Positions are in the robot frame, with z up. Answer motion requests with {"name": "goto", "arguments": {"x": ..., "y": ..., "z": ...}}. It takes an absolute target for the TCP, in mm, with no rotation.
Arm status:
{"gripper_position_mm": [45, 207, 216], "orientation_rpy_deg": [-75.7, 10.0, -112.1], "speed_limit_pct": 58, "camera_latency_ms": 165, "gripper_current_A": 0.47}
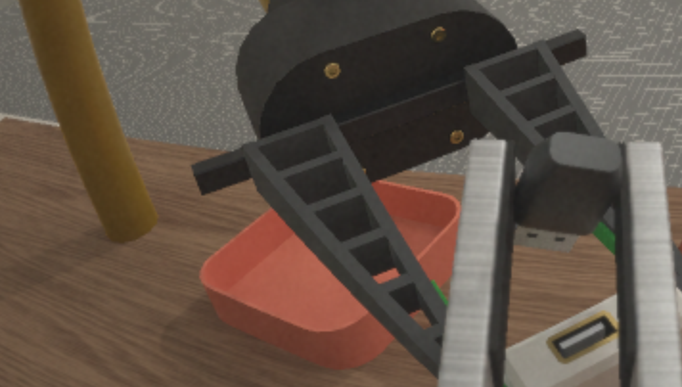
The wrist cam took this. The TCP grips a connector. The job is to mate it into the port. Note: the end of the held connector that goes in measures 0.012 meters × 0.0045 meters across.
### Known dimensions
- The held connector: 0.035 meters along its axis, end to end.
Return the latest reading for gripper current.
0.47 A
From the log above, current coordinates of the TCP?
[45, 207, 216]
